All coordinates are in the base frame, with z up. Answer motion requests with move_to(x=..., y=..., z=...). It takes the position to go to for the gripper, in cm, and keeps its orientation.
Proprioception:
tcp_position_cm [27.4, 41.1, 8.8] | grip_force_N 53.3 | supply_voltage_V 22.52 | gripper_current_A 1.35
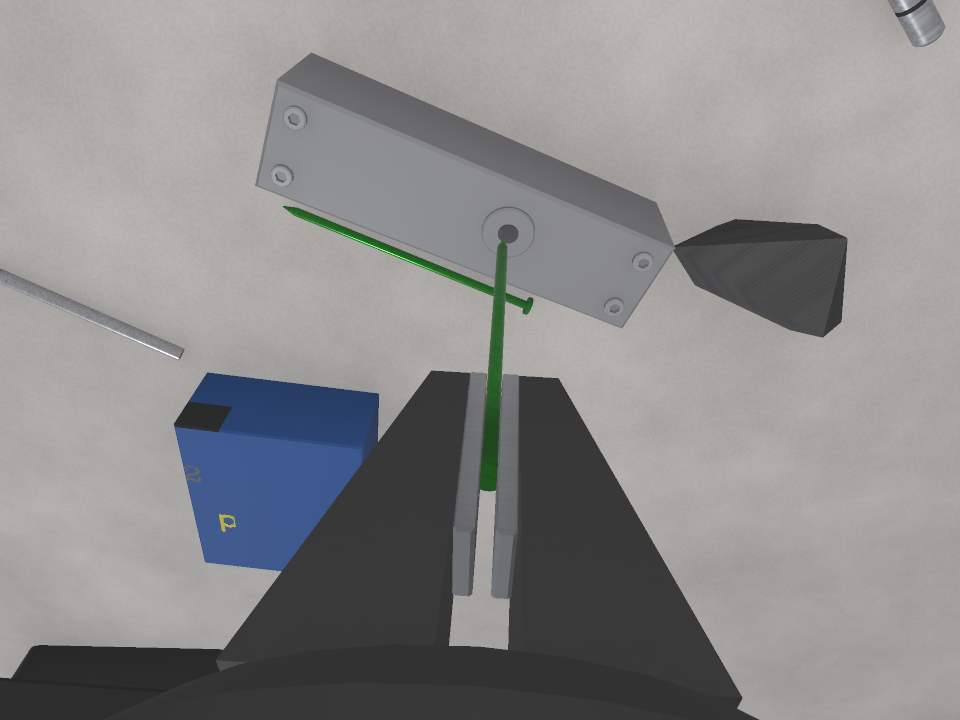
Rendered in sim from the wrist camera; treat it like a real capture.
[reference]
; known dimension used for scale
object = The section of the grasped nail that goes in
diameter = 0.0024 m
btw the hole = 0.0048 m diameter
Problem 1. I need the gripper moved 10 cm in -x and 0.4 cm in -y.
move_to(x=17.4, y=40.7, z=8.8)

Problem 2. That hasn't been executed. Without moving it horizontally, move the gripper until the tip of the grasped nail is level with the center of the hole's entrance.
move_to(x=27.4, y=41.1, z=8.8)
